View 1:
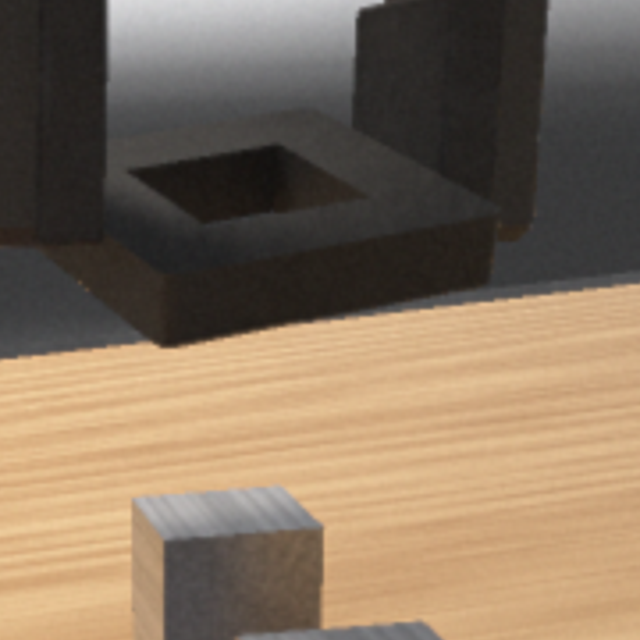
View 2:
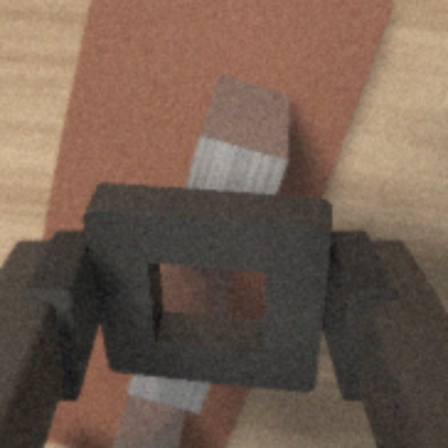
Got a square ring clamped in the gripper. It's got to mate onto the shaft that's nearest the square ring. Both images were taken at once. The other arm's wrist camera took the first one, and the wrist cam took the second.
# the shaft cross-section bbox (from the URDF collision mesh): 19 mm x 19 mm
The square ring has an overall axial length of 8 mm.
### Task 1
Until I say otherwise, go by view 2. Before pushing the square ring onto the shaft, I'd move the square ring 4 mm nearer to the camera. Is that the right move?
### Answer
Not yet. Swing the square ring's back end 13 degrees nearer to the camera, pivoting on its leading end. Turn it 15 degrees clockwise, as seen from its back end. Then make that move, and guide it straight on.

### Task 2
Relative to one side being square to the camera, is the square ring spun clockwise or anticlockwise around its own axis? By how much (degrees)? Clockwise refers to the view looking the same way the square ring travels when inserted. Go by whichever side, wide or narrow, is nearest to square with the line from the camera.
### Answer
10 degrees anticlockwise
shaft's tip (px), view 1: (224, 511)
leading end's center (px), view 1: (239, 254)
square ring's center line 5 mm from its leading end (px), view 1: (242, 211)
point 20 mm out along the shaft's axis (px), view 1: (226, 346)
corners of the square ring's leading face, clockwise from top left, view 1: (4, 225), (304, 172), (497, 285), (160, 352)
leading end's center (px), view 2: (214, 277)
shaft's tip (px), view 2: (231, 187)
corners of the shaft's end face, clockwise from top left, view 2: (200, 135), (287, 161), (261, 237), (177, 213)
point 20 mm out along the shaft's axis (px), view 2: (223, 230)
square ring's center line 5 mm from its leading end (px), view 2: (209, 297)
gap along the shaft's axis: 31 mm
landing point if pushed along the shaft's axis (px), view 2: (228, 204)
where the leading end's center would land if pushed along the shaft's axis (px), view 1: (236, 520)
